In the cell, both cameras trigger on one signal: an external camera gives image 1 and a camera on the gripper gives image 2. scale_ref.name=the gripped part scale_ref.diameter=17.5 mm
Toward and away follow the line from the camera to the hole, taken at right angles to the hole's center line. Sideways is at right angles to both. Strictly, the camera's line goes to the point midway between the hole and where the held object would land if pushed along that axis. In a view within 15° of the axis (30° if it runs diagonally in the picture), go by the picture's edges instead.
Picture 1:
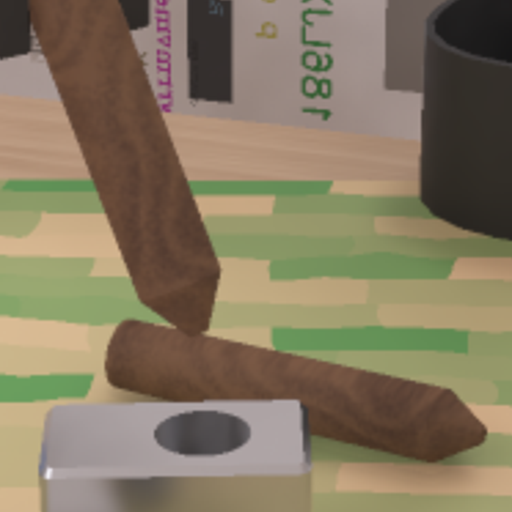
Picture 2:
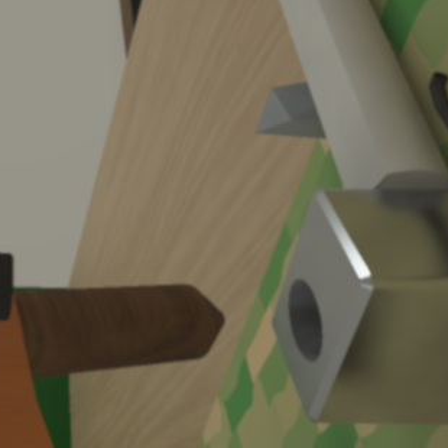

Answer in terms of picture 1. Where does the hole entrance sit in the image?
[202, 433]

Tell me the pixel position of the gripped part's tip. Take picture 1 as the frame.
[199, 333]

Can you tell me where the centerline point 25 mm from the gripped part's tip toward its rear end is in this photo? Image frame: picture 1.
[154, 217]

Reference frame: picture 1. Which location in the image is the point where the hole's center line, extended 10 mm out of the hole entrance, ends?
[201, 390]

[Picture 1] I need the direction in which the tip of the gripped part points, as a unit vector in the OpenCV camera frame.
[0.37, 0.92, 0.13]

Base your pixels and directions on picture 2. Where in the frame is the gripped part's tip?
[219, 318]

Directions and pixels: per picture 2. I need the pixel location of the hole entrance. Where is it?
[304, 319]

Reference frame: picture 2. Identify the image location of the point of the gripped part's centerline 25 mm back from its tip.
[143, 324]

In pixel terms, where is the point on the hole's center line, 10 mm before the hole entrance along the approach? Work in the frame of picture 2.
[266, 318]

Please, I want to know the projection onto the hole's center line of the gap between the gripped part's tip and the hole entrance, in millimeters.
22.5 mm

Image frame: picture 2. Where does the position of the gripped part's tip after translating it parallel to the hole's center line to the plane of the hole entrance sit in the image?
[305, 320]

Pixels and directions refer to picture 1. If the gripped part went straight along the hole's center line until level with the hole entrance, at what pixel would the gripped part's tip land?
[201, 432]

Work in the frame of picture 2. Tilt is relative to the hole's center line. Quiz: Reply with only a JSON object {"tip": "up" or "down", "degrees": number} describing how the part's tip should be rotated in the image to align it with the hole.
{"tip": "down", "degrees": 3.6}

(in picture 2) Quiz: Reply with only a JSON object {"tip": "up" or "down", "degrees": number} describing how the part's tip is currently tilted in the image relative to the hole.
{"tip": "up", "degrees": 3.6}

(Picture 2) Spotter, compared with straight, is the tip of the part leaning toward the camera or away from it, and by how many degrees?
Away from the camera, 28.2°

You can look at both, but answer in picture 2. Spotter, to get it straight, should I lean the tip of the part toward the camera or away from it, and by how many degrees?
Toward the camera, 28.2°
